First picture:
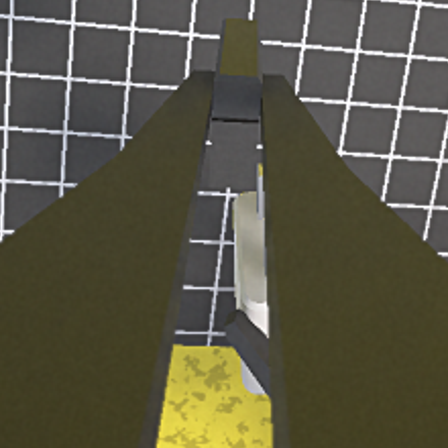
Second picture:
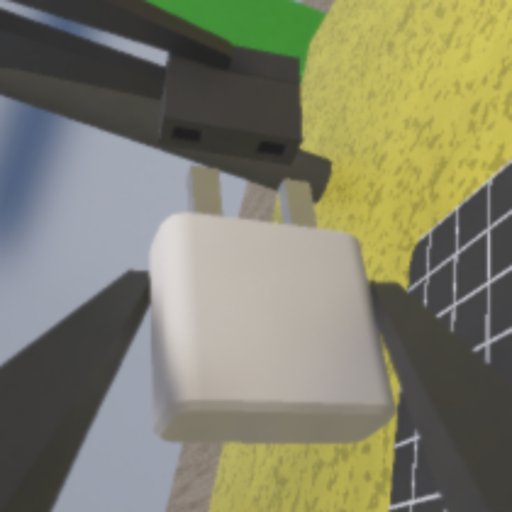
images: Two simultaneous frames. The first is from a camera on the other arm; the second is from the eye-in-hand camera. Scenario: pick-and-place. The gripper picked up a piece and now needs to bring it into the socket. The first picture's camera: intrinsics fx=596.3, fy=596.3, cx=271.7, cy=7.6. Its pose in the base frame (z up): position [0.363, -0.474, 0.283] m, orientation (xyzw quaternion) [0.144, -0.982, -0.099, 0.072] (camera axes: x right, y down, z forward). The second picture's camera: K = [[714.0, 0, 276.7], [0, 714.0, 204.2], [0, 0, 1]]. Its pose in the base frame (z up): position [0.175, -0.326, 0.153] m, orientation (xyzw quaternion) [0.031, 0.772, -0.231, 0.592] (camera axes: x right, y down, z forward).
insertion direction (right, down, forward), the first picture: [0.08, -0.93, -0.37]
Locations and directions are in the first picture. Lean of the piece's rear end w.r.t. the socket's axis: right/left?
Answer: right
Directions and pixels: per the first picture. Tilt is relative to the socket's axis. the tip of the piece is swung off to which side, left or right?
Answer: left
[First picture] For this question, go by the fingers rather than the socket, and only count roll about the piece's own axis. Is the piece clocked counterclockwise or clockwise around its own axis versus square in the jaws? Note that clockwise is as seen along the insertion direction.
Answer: clockwise
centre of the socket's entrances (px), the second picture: (230, 142)
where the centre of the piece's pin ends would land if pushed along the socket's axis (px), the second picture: (249, 117)
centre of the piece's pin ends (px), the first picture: (268, 196)
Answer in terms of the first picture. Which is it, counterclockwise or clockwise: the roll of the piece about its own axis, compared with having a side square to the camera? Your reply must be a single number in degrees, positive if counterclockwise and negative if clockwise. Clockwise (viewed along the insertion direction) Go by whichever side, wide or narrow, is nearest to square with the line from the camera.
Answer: -7
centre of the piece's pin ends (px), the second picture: (249, 177)
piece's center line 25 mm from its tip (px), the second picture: (260, 272)
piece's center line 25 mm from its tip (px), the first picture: (267, 257)
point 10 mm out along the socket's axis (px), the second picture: (229, 174)
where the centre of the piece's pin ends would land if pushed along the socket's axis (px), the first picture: (273, 142)
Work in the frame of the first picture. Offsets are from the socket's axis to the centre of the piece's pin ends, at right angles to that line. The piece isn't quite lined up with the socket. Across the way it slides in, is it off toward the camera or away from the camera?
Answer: away
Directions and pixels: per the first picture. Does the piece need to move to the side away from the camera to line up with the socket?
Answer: No
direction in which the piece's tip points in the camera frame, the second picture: [-0.12, -0.80, 0.58]
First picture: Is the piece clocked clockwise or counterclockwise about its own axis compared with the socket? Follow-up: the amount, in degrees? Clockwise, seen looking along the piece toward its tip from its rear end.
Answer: 6 degrees clockwise
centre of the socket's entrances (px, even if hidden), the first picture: (234, 146)
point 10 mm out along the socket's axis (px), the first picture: (232, 176)
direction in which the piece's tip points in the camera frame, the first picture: [0.02, -0.89, -0.45]
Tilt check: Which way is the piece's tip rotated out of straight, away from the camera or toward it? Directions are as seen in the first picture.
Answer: The tip is rotated 5° toward the camera.
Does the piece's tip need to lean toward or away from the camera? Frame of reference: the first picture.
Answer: It needs to lean away from the camera.
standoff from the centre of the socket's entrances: 18.1 mm
